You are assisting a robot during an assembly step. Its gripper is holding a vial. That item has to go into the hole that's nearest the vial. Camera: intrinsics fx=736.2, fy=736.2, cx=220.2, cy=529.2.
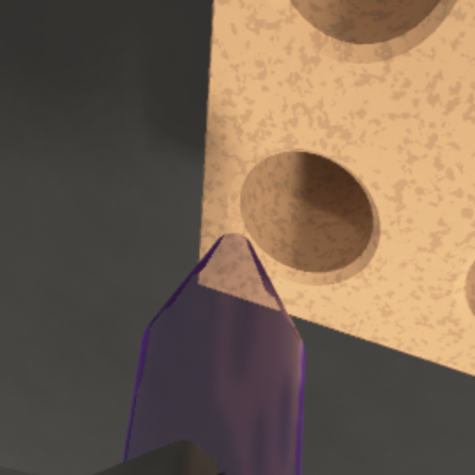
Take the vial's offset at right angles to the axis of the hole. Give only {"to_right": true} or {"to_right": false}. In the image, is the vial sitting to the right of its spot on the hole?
{"to_right": false}
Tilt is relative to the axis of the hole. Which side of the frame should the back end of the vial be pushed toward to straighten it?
Left
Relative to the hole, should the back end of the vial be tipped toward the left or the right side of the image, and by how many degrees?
Toward the left side, 15 degrees
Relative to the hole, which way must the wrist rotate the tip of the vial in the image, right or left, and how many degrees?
Right, 15 degrees
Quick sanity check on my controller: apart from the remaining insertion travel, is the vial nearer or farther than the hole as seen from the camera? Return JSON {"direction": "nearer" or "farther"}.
{"direction": "nearer"}
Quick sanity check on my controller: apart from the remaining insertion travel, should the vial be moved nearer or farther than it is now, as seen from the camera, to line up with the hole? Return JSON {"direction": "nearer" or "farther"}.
{"direction": "farther"}
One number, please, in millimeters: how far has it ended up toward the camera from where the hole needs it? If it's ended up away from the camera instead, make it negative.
+9.3 mm
